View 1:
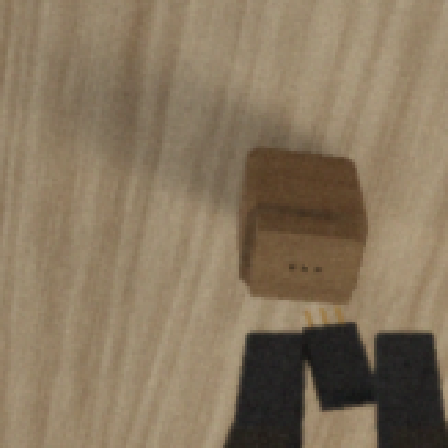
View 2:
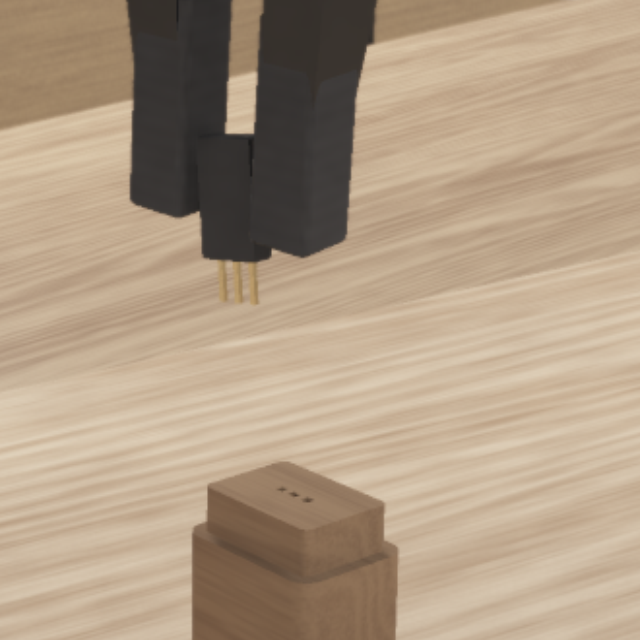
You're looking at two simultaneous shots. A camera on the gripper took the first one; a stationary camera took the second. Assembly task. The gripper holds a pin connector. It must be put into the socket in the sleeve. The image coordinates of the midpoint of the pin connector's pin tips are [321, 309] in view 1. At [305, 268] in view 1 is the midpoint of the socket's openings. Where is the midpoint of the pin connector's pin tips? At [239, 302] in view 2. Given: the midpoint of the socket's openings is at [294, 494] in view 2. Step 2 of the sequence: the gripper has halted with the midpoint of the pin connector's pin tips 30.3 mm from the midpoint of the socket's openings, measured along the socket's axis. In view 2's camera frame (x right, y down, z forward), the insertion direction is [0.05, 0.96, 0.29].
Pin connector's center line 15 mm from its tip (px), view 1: [340, 368]
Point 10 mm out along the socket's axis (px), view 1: [308, 297]
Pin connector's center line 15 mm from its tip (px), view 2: [233, 190]
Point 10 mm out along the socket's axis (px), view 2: [295, 426]
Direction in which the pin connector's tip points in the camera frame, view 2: [0.08, 0.98, 0.16]
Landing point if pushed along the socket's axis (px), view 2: [237, 515]
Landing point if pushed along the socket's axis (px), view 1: [310, 219]
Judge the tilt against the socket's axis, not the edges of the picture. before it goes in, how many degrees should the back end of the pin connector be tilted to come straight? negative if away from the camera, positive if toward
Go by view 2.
+6.9°
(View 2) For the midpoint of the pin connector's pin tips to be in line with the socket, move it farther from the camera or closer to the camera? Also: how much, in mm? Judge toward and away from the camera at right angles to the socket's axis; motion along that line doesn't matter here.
8 mm farther
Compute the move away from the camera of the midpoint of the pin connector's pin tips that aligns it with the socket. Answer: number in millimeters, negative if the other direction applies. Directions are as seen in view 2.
8
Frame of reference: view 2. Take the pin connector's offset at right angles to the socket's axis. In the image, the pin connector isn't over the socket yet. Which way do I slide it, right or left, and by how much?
Right, 8 mm
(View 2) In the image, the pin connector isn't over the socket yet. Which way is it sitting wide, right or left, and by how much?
Left, 8 mm
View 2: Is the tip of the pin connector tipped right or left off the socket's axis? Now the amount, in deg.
3.4° right
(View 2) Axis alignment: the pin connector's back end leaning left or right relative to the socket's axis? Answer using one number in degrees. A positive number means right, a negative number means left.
-3.4
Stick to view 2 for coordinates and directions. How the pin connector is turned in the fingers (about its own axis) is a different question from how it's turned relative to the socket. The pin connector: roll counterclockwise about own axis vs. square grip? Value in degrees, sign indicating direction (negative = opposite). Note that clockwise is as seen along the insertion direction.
-0.6
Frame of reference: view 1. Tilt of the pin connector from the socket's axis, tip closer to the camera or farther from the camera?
Closer
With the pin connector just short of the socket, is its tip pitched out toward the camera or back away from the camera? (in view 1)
Out toward the camera
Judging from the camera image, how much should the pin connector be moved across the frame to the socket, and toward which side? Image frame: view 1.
2 mm toward the left
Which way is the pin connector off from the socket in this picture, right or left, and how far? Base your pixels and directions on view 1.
Right, 2 mm
